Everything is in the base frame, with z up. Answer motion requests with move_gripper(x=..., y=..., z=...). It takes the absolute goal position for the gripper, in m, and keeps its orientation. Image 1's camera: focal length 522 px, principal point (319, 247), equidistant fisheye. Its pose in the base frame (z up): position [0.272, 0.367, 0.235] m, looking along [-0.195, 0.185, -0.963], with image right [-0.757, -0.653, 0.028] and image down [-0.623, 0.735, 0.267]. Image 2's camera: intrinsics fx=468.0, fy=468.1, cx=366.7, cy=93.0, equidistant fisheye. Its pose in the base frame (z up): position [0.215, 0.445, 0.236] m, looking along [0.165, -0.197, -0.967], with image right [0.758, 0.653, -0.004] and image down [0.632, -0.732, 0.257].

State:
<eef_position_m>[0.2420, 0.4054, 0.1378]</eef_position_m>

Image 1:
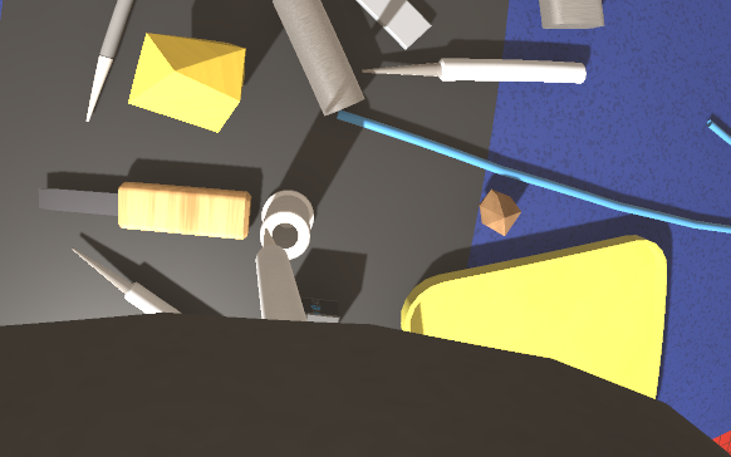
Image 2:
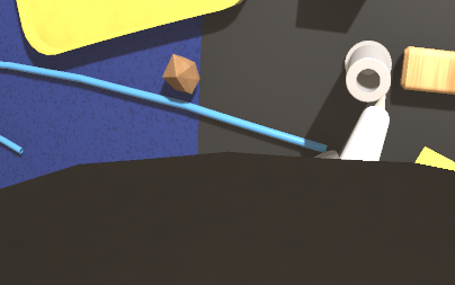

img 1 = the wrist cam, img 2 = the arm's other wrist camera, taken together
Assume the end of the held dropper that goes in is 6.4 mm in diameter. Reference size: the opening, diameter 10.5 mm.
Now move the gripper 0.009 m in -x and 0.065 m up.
move_gripper(x=0.2330, y=0.4054, z=0.2028)
